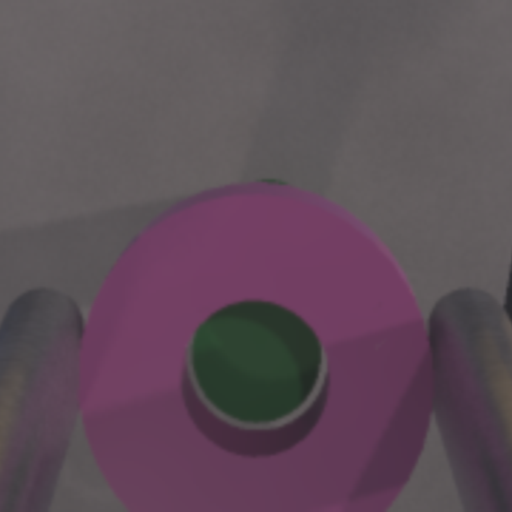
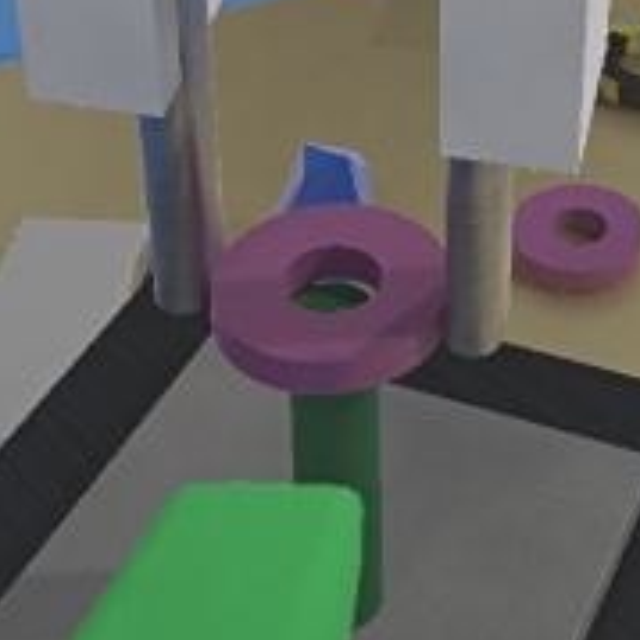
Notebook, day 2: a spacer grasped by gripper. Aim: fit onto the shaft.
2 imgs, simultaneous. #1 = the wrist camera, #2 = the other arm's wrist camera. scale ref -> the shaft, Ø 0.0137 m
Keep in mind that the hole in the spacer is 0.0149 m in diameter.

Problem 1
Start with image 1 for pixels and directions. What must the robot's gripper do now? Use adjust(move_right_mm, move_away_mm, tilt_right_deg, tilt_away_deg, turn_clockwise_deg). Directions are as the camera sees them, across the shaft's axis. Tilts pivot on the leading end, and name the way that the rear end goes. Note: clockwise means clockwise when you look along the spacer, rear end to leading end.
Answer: adjust(-0.1, 0.0, 0, 0, 0)
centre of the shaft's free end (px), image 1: (256, 354)
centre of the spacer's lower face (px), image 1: (256, 355)
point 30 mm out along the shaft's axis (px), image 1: (242, 490)
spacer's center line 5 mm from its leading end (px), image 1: (255, 373)
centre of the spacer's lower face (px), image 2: (332, 311)
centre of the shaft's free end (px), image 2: (332, 312)
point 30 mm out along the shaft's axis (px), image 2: (327, 147)
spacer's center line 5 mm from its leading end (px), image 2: (332, 285)
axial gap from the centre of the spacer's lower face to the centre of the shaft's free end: 0 mm
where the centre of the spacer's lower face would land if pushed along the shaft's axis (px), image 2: (332, 312)
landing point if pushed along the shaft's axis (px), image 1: (257, 354)
